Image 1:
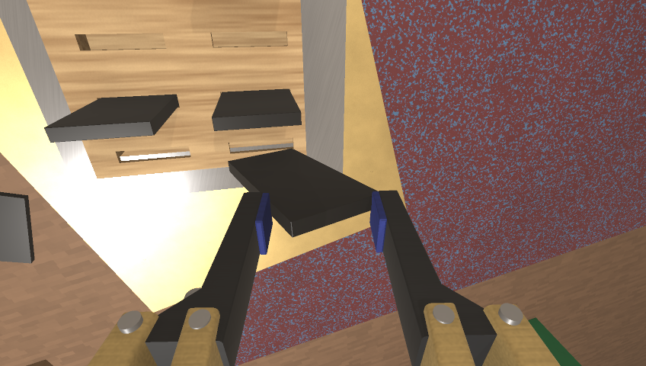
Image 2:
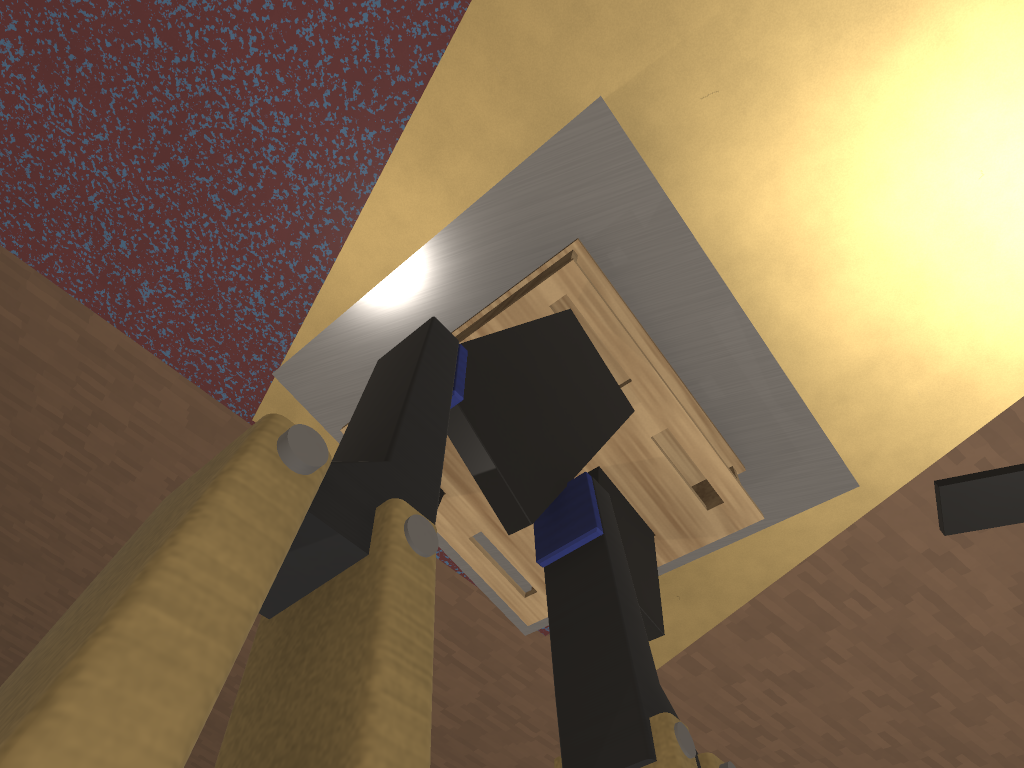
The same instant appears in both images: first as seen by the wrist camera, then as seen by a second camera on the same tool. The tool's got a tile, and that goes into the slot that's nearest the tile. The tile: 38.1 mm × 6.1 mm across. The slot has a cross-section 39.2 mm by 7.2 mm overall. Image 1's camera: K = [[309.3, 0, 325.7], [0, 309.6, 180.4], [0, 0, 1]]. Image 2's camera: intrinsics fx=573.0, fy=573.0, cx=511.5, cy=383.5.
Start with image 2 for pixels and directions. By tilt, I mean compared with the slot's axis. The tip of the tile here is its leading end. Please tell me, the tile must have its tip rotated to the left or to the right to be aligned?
To the left.

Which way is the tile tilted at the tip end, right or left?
Right

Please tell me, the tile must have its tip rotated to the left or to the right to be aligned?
To the left.

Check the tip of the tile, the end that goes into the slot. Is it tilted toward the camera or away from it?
Away from it

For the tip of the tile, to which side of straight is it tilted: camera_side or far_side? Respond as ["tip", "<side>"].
["tip", "far_side"]

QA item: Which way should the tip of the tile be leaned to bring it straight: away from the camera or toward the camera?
The tip should be leaned 11° toward the camera.

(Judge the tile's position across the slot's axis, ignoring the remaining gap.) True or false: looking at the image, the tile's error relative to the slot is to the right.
True

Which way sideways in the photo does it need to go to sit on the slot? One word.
left
